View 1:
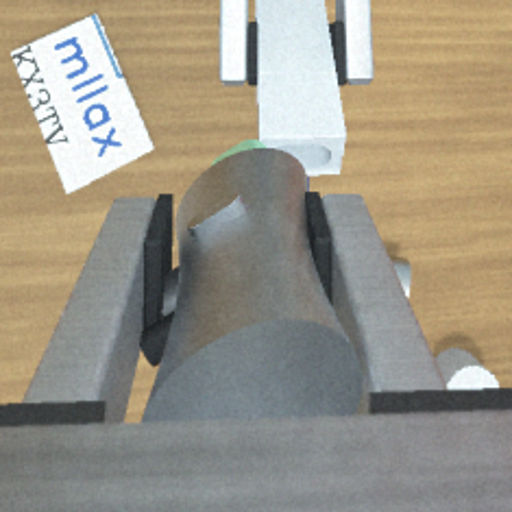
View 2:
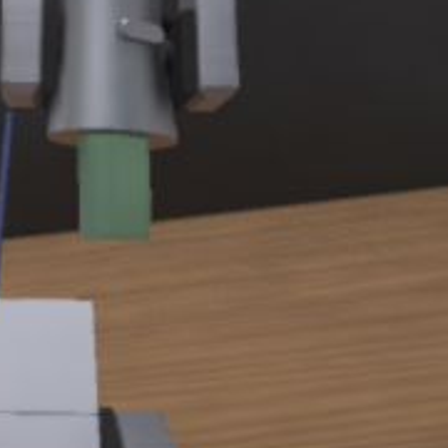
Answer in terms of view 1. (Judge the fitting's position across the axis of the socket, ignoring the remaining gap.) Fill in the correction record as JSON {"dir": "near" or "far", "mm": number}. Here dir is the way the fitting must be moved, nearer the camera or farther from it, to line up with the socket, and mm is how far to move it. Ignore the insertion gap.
{"dir": "far", "mm": 12}
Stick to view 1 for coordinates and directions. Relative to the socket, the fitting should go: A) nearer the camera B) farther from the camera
B
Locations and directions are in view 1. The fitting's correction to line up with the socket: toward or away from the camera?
Away
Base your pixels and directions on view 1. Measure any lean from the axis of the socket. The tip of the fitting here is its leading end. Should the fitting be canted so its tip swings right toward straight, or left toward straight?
Right
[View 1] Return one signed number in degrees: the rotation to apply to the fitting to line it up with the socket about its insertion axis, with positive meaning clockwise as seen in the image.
31
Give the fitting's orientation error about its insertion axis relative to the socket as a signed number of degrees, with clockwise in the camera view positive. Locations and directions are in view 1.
-31°
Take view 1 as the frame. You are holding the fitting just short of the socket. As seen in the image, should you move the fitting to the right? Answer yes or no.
Yes
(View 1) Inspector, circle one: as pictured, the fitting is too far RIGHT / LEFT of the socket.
Left
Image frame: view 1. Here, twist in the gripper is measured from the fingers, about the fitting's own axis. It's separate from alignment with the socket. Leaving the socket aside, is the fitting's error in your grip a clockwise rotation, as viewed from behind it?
No
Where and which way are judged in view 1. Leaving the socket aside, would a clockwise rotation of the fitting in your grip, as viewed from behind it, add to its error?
No
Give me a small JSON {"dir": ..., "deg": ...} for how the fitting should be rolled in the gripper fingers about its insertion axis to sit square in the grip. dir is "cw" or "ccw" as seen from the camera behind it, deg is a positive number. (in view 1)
{"dir": "cw", "deg": 31}
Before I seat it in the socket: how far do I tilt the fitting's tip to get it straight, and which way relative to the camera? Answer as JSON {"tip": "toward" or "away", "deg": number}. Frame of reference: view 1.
{"tip": "toward", "deg": 33}
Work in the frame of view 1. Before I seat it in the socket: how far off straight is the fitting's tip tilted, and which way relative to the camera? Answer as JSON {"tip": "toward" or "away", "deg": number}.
{"tip": "away", "deg": 33}
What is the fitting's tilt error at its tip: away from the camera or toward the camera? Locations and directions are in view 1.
The tip is off by 33° away from the camera.
